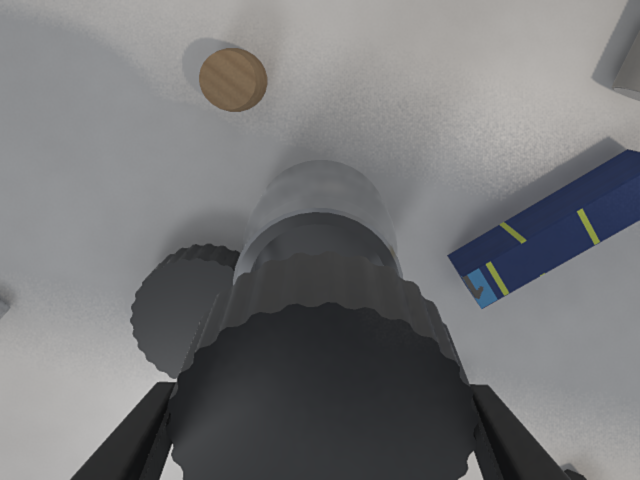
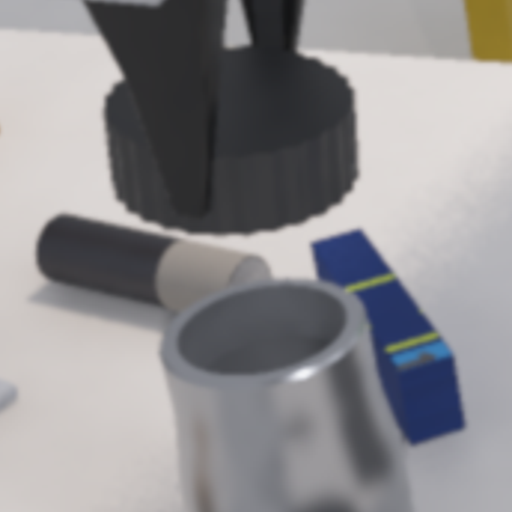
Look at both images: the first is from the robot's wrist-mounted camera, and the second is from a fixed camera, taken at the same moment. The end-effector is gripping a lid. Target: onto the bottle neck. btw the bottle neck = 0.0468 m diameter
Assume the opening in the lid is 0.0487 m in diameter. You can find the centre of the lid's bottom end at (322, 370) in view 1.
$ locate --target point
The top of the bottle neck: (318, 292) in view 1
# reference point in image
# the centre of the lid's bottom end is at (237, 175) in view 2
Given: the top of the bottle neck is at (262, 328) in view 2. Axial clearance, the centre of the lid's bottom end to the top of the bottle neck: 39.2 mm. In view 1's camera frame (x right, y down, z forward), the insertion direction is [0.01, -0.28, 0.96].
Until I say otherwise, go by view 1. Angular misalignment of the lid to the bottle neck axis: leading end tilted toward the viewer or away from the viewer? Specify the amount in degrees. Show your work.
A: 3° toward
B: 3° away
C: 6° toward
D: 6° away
If it were straight, the lid would be seen about 30° from end-on
It's seen about 36° from end-on
Its back end leans 36 - 30 = 6° away from the viewer, so its leading end points toward the viewer
Answer: C
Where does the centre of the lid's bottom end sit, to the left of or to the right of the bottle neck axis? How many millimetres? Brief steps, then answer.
Leading end at (322, 370), bottle neck at (318, 292)
Gap along the axis ≈ 39.2 mm
Pushed straight on, it lands at (323, 296)
Its miss has a component of 5.6 px to the right
Scale that way ≈ 3.68 px/mm
Offset = 5.6 / 3.68 = 1.5 mm
Answer: Right, 1.5 mm
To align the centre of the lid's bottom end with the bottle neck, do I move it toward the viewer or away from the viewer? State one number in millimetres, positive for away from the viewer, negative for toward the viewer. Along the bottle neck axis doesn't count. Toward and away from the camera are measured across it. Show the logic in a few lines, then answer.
View 1: leading end at (322, 370), bottle neck at (318, 292)
View 2: leading end at (237, 175), bottle neck at (262, 328)
Let g be the gap along the axis, d the offset away from view 1's camera, and s the offset to the right in view 1
s ≈ 1.5 mm
In view 1 it looks 15.6 mm out along the axis: 0.37 g + 0.93 d - 0.01 s = 15.6
In view 2 it looks 34.1 mm out along the axis: 0.86 g - 0.22 d + 0.46 s = 34.1
Solving: g = 39.2 mm, d = 1.2 mm
Answer: -1.2
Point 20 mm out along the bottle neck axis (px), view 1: (316, 324)
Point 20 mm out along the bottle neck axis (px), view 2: (246, 253)
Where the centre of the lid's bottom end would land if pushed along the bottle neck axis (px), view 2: (269, 325)
